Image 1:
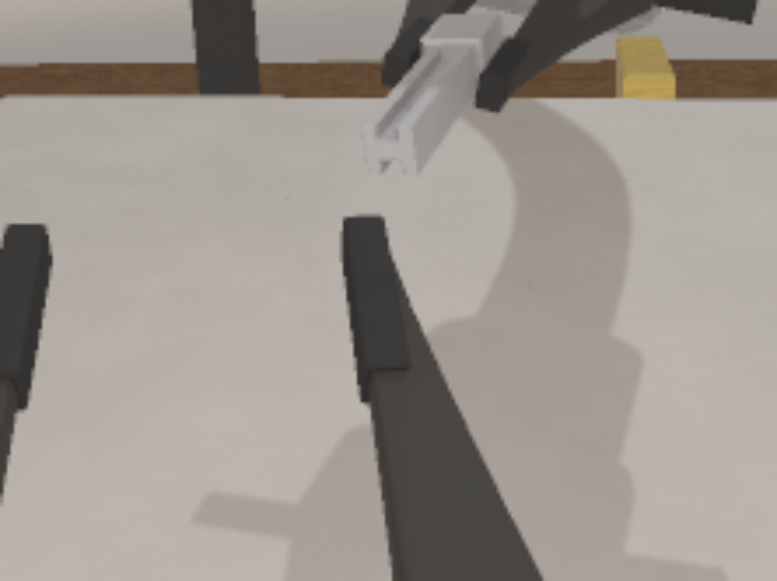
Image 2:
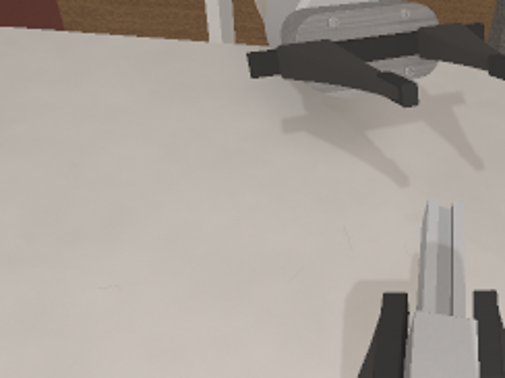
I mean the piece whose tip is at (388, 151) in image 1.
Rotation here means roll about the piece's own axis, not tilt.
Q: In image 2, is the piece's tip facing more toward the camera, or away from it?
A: away
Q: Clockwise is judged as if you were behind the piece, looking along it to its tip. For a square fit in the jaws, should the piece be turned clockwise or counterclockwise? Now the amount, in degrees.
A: counterclockwise, 15°
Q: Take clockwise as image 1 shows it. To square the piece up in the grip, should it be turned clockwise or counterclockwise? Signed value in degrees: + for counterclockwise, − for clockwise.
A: -15
